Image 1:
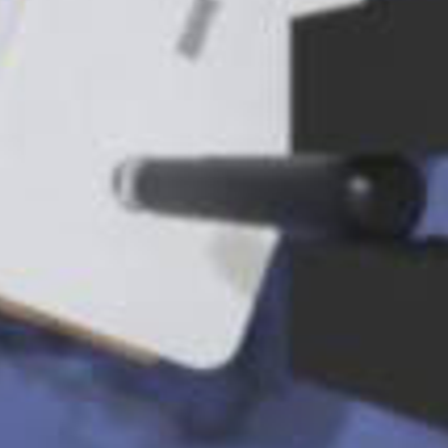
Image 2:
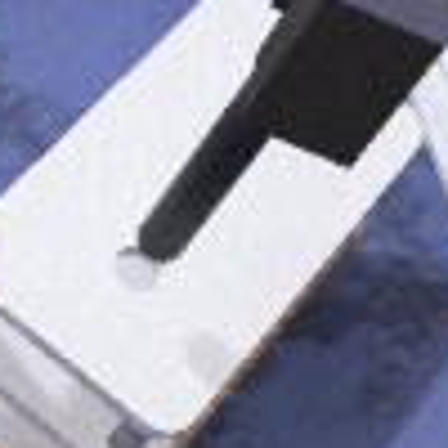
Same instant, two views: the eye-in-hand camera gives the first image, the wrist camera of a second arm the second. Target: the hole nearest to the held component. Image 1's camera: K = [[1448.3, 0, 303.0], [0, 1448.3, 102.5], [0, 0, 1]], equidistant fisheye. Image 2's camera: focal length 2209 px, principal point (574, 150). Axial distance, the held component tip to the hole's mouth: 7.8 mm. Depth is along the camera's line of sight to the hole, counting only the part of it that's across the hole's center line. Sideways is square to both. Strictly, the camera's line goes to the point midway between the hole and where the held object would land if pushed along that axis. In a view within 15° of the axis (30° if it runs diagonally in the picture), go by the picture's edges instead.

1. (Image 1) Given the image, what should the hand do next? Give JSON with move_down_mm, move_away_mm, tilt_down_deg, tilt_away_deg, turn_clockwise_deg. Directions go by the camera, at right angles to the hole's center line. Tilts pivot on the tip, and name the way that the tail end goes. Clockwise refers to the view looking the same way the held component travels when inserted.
{"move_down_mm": -0.1, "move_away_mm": 0.0, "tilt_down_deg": 0, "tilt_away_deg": 0, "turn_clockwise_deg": 0}
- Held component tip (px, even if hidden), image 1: (159, 185)
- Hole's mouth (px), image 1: (139, 184)
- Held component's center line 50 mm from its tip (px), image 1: (336, 196)
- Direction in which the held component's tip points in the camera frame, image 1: [-0.42, 0.03, 0.91]
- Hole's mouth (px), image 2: (138, 268)
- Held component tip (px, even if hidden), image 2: (157, 243)
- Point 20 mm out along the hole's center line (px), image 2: (189, 201)
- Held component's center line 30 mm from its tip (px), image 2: (238, 136)
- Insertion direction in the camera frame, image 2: [-0.49, 0.51, 0.70]
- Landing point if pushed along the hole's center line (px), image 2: (138, 269)
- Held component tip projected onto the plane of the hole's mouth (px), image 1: (139, 184)
